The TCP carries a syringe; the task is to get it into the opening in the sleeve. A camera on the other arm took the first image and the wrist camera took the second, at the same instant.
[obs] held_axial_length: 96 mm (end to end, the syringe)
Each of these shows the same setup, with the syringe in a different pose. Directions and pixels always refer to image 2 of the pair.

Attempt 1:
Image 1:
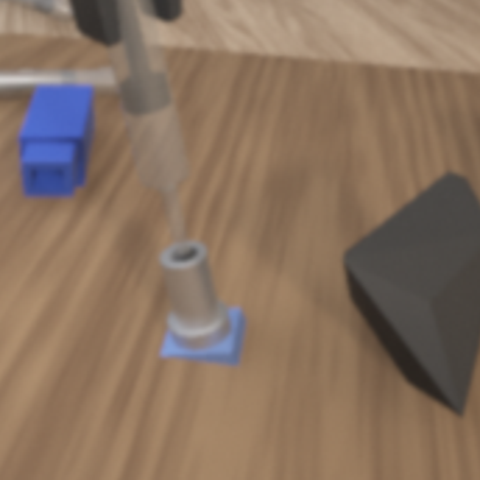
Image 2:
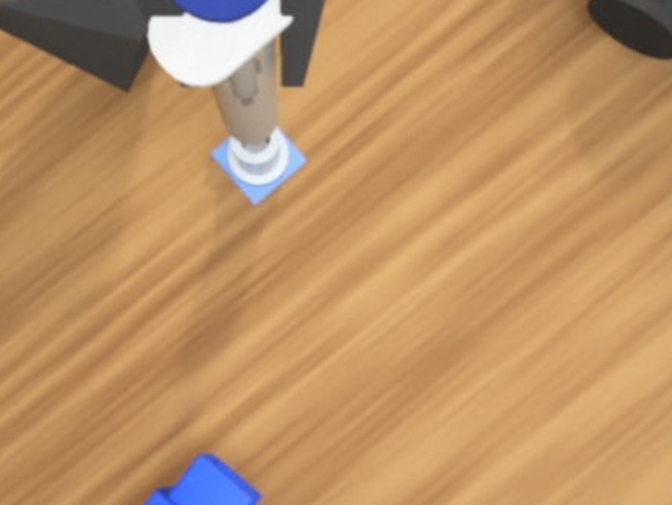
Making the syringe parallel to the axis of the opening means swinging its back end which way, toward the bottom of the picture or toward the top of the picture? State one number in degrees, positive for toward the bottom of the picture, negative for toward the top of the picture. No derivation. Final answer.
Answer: 0
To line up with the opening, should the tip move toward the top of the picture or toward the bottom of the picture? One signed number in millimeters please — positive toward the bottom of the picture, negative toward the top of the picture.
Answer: 0.0
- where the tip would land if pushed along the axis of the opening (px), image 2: (255, 138)
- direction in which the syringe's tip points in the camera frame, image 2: [0.00, 0.03, 1.00]
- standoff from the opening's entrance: 1.2 mm

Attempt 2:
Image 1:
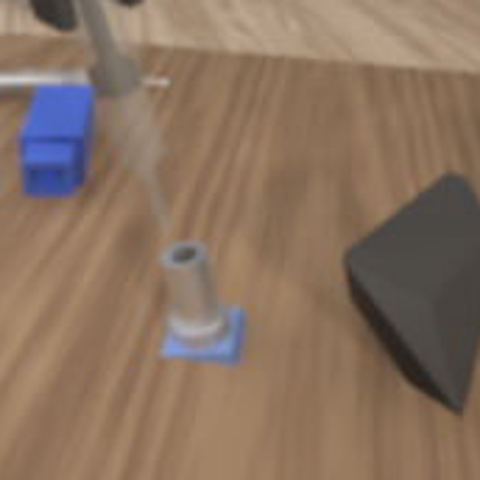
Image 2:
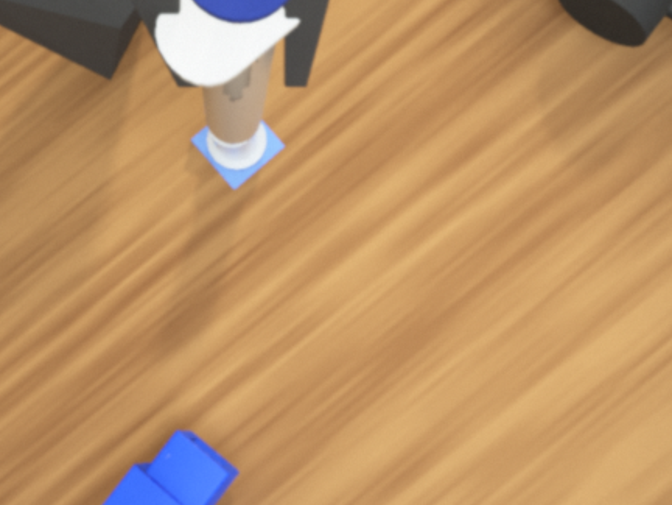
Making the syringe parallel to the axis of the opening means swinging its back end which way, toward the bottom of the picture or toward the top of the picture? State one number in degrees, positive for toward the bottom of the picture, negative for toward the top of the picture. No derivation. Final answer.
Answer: 0
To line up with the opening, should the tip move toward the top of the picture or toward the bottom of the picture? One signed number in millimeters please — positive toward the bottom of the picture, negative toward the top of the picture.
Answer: -4.7
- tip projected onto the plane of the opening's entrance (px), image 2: (234, 142)
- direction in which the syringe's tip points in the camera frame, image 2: [-0.08, 0.03, 1.00]
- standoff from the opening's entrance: 6.0 mm

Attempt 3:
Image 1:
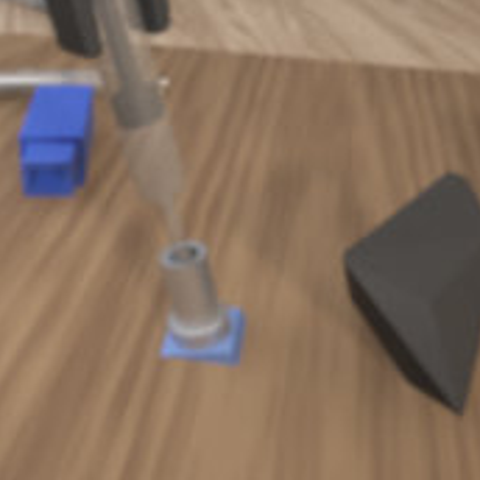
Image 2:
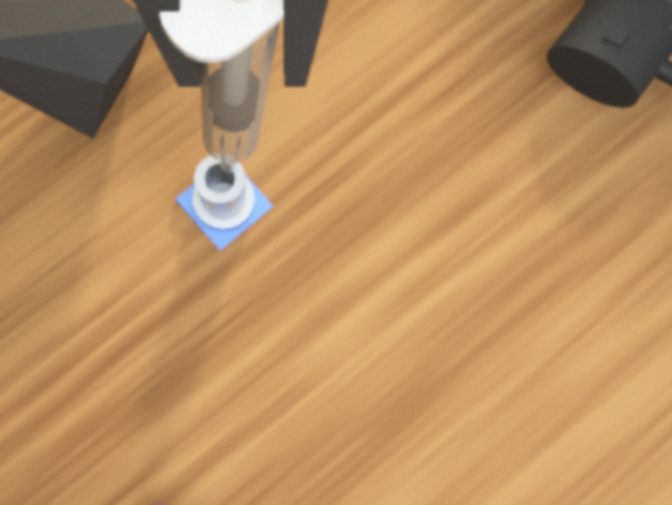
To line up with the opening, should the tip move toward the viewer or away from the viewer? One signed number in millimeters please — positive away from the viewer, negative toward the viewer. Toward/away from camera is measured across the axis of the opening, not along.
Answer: -2.5
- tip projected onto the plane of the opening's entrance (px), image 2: (228, 166)
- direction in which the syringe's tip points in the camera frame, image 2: [-0.09, 0.15, 0.98]
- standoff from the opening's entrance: 0.7 mm

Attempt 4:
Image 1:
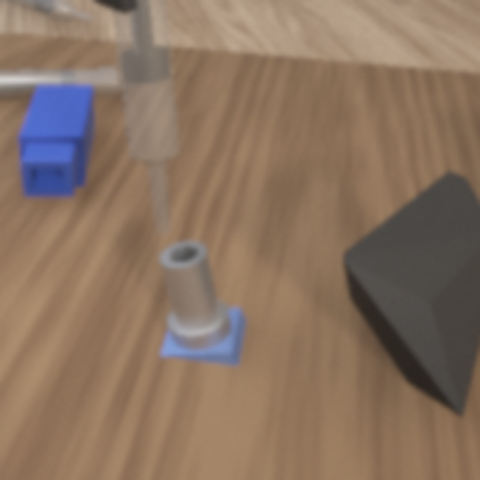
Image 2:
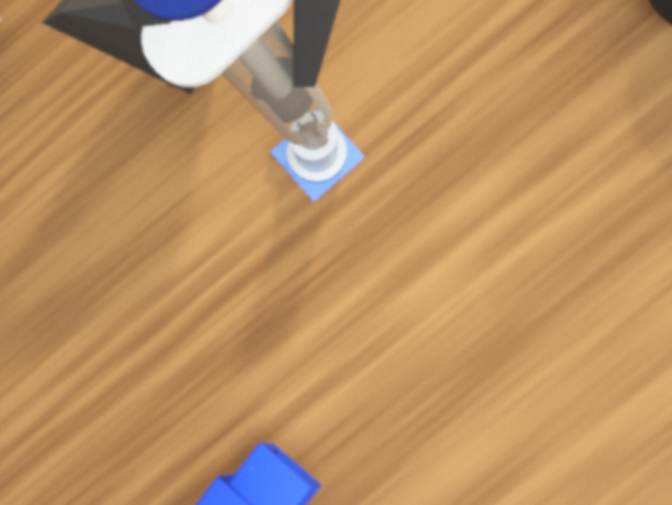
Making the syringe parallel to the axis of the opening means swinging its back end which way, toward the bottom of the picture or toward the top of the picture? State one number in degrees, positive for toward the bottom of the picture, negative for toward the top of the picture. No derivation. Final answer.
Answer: 1
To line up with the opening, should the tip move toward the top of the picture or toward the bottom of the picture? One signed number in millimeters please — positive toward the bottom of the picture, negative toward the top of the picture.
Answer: -2.6
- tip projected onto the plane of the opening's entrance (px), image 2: (322, 146)
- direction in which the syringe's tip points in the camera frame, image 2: [0.21, 0.05, 0.98]
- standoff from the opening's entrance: 6.8 mm

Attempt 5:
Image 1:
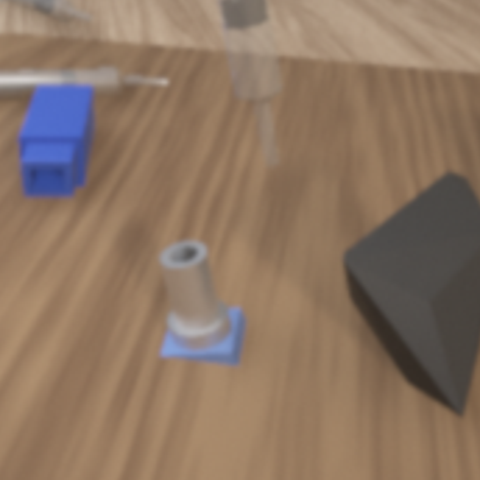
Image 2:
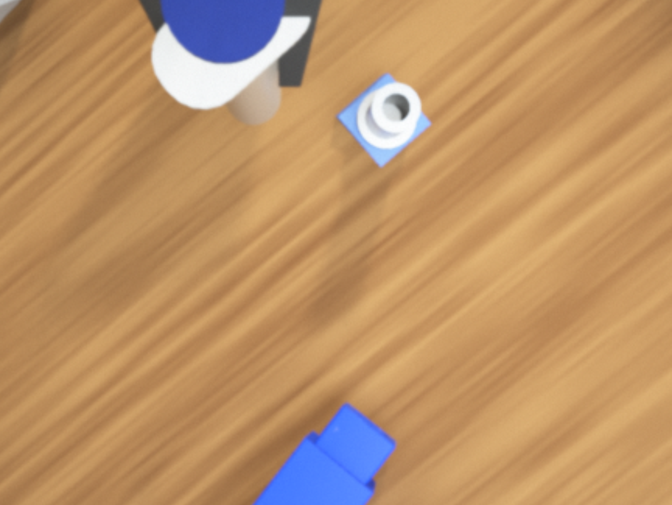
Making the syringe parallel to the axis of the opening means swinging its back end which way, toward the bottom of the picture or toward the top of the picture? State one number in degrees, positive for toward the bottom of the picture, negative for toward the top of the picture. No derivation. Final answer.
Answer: -1
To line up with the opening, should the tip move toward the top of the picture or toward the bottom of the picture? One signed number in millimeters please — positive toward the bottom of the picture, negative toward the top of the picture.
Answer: -1.7
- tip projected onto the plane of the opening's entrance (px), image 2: (258, 114)
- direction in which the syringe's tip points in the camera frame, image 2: [0.00, -0.08, 1.00]
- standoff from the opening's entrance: 8.9 mm

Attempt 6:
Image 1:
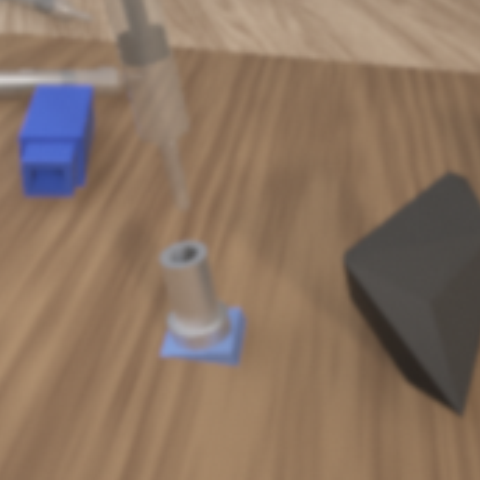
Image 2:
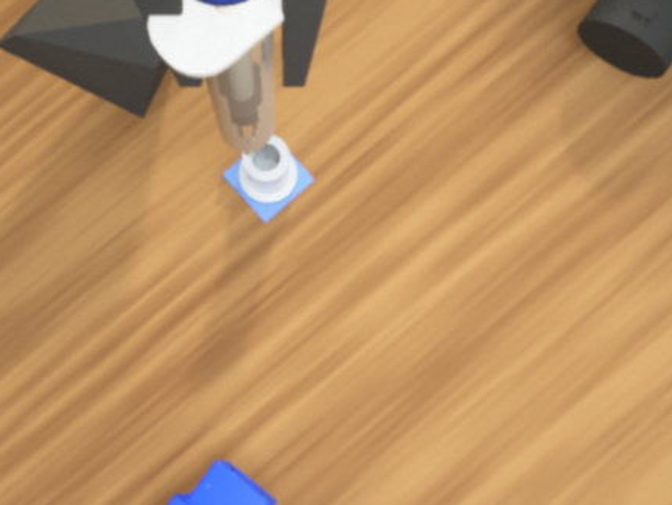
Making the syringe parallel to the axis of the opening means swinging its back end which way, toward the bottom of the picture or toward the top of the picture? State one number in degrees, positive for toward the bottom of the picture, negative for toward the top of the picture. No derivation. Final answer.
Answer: 0
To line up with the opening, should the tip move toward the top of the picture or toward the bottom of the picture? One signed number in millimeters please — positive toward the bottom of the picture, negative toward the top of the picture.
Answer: -0.7
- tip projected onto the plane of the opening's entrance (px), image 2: (252, 160)
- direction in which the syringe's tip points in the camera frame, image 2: [-0.01, 0.08, 1.00]
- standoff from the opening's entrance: 11.3 mm
